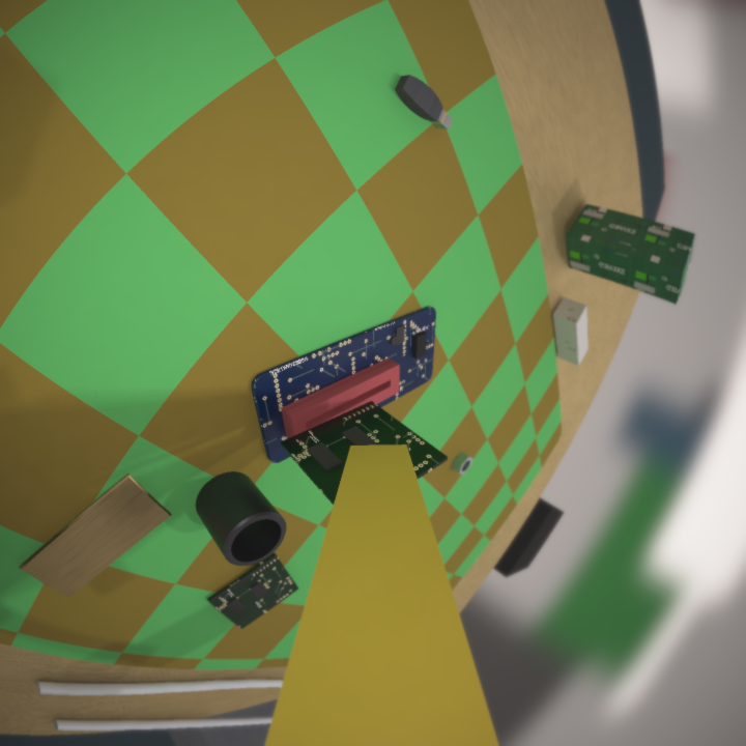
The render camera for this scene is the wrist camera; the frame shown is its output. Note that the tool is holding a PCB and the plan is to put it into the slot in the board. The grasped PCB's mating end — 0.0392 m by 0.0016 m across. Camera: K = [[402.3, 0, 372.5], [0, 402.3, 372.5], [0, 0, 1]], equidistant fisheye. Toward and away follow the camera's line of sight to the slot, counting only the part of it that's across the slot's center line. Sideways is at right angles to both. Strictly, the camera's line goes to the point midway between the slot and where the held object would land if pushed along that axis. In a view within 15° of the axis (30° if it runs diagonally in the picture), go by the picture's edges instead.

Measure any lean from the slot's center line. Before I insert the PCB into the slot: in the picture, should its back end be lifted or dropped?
Lifted
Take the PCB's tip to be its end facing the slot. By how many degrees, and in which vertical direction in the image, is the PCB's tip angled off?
3° up
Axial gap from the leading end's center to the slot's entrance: 1.5 mm
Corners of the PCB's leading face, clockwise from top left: (280, 441), (371, 400), (371, 403), (281, 444)
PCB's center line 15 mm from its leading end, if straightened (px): (354, 442)
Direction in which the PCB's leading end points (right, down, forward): [-0.61, -0.40, 0.68]
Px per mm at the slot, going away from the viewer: 1.7
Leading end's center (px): (328, 421)
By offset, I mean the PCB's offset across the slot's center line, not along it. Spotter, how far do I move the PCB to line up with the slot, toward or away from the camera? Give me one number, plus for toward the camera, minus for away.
-6.0 mm
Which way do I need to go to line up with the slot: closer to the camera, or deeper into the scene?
Deeper into the scene.
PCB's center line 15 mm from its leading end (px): (352, 443)
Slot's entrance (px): (351, 403)
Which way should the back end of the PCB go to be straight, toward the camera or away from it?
Away from the camera, by 3°.
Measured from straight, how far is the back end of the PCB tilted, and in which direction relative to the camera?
3°, toward the camera
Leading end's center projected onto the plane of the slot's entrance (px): (325, 419)
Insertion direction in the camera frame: [-0.66, -0.38, 0.64]
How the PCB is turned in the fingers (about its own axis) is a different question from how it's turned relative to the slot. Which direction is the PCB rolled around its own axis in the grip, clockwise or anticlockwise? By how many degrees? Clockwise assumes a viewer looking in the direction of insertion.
0°
